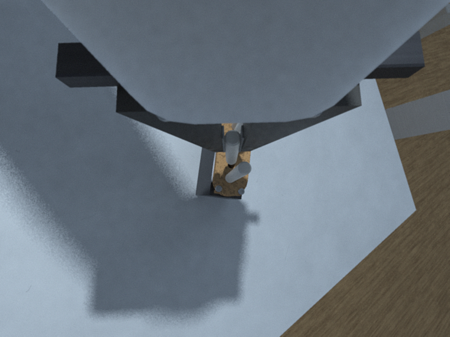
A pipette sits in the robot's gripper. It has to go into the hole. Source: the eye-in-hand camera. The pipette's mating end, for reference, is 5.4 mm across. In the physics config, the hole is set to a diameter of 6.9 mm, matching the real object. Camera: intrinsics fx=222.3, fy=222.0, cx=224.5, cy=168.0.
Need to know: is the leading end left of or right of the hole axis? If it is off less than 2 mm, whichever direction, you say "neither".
neither
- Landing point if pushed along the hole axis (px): (230, 164)
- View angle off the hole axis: 13 degrees
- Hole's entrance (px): (231, 164)

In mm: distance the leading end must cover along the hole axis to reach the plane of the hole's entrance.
Unclear when looking along the axis: probably 0 to 5 mm. A side view would settle it.
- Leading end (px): (231, 164)
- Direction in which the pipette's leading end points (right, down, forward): [0.02, 0.14, 0.99]

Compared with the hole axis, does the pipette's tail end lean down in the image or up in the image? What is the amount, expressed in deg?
1 degree down
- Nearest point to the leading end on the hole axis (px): (231, 164)
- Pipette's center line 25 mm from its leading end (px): (231, 159)
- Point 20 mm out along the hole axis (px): (234, 161)

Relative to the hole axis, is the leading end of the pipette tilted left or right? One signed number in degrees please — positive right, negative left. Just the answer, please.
8

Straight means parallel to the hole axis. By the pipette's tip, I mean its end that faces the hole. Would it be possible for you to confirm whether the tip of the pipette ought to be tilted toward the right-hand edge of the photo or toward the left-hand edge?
It ought to be tilted toward the left-hand edge.
